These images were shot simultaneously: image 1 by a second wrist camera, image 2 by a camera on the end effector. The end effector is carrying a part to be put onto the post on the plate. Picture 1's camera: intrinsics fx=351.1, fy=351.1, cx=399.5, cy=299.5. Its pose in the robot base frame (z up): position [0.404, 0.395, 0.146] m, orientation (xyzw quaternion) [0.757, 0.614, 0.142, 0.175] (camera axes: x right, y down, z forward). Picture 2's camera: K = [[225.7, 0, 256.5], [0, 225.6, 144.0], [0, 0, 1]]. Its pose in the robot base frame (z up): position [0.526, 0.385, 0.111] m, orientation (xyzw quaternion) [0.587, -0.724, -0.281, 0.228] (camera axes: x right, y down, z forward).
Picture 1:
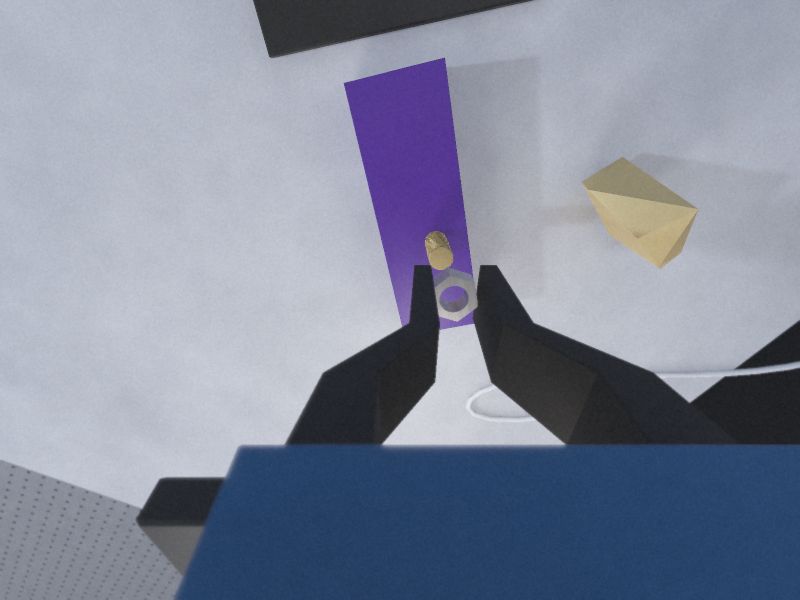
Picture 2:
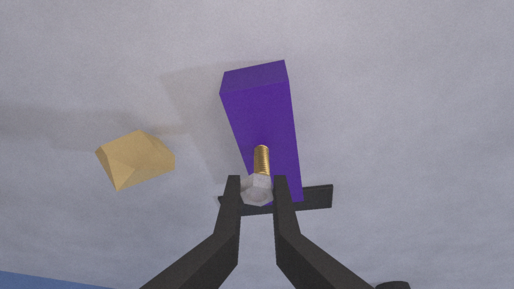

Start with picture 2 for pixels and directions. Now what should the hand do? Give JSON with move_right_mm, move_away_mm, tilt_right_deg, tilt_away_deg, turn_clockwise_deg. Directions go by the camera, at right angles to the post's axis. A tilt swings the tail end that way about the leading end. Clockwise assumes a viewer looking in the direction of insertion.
{"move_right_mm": 2.2, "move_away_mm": 6.7, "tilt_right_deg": 0, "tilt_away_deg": 0, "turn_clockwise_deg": 0}

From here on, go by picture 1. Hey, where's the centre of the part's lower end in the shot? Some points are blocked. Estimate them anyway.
(450, 289)

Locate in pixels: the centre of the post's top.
(441, 258)

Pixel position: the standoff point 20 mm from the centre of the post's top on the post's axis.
(449, 284)

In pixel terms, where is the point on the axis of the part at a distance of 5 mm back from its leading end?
(453, 296)

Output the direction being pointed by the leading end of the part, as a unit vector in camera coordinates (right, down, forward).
[0.00, -0.44, 0.90]

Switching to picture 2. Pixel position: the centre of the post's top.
(262, 177)

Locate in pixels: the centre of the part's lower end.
(257, 183)

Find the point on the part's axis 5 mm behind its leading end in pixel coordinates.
(257, 193)

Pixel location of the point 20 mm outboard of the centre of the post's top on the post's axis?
(262, 215)

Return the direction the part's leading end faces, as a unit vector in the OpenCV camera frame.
[0.00, -0.68, 0.74]

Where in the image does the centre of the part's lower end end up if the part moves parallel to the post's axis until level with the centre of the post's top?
(257, 168)

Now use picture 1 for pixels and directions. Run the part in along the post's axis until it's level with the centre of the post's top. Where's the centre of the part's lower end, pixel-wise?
(447, 278)

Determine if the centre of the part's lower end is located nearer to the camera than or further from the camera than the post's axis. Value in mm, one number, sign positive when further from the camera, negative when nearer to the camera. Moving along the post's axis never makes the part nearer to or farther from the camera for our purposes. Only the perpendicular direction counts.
7.0

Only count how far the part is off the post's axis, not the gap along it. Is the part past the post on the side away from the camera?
Yes
